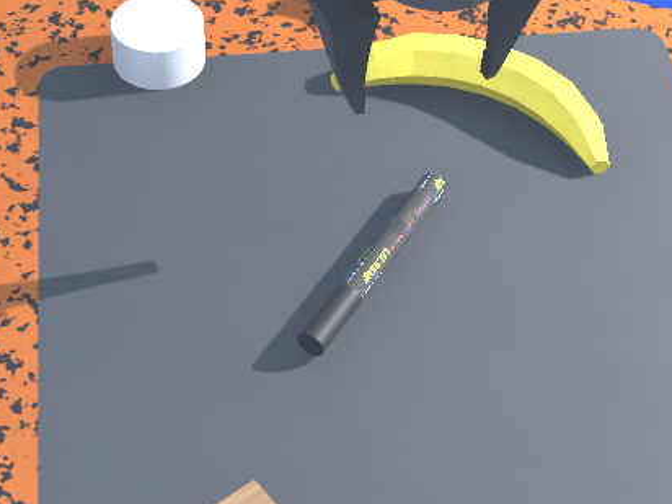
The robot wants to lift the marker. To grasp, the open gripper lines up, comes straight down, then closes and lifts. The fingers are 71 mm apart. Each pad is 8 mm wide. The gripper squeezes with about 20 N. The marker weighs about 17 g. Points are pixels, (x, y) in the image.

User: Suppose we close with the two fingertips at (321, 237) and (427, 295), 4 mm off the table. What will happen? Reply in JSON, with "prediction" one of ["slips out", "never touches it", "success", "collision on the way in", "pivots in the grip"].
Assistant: {"prediction": "success"}
